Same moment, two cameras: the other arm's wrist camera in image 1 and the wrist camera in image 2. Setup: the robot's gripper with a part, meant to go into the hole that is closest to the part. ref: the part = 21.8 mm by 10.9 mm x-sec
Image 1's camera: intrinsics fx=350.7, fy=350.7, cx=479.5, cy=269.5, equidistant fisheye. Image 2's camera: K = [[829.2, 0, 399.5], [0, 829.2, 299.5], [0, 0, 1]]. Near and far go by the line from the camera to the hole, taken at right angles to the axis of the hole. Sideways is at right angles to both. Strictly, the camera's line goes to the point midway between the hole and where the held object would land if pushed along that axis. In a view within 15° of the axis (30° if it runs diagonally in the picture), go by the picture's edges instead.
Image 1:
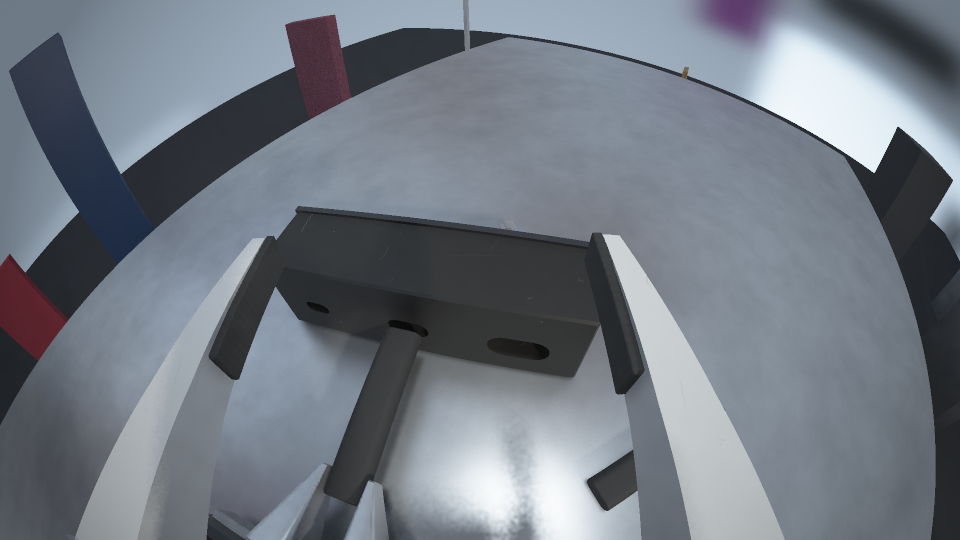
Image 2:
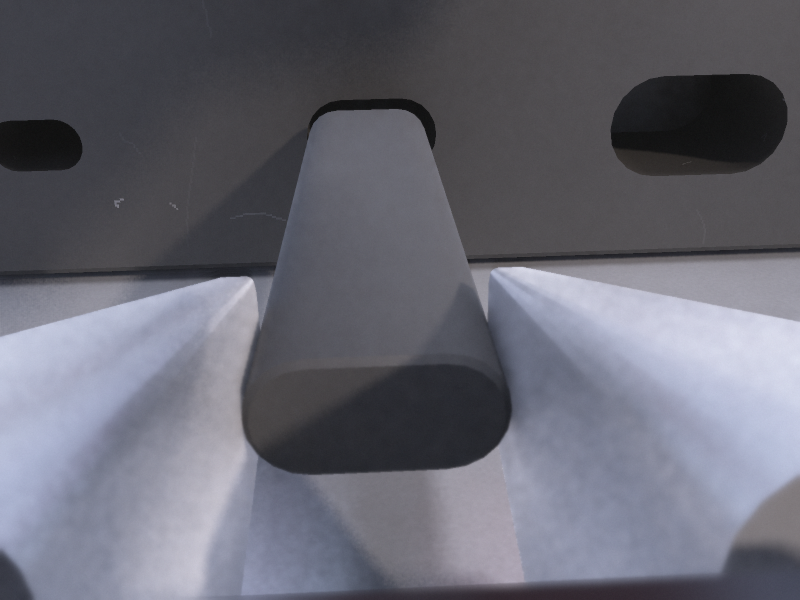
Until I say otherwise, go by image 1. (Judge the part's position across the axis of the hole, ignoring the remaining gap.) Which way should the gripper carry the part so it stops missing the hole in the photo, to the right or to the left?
It should carry it to the right.
